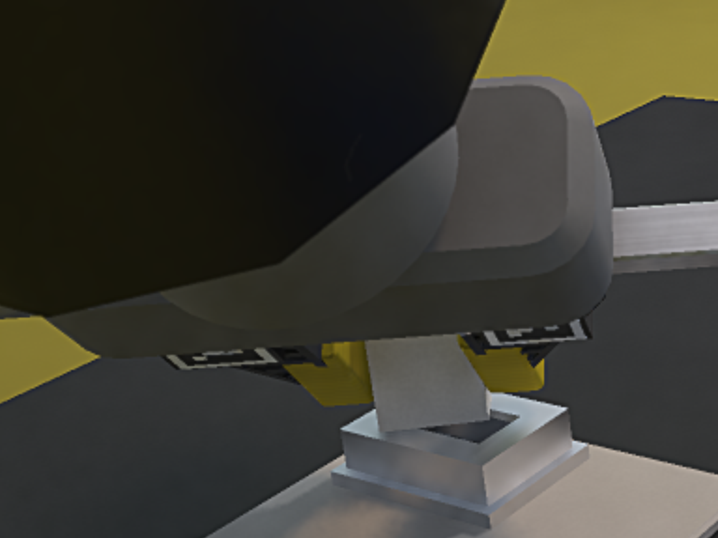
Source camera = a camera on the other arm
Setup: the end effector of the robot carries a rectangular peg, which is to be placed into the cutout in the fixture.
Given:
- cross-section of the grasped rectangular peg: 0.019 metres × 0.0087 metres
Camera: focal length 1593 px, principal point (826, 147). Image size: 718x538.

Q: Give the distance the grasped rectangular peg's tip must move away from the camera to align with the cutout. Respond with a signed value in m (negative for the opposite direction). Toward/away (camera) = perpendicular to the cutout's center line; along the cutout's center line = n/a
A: -0.002
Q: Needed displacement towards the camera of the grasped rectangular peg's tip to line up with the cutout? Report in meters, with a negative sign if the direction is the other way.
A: 0.002
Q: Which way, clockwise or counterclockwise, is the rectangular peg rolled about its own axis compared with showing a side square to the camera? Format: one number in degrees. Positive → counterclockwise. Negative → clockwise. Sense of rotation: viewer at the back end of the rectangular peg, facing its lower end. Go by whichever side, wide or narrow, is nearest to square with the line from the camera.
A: -9
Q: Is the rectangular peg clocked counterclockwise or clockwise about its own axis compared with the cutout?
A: Counterclockwise
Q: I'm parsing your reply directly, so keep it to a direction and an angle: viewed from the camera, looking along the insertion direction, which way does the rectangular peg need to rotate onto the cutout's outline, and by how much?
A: clockwise 38°
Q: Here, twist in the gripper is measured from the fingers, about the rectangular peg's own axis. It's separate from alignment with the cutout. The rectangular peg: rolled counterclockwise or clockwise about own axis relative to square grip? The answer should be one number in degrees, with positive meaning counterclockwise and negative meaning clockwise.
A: 5
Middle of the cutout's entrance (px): (454, 418)
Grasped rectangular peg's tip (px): (436, 415)
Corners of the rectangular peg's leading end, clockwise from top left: (385, 410), (491, 398), (488, 420), (379, 432)
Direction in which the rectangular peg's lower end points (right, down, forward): [0.06, 0.95, 0.30]
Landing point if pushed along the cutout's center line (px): (436, 416)
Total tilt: 0 degrees
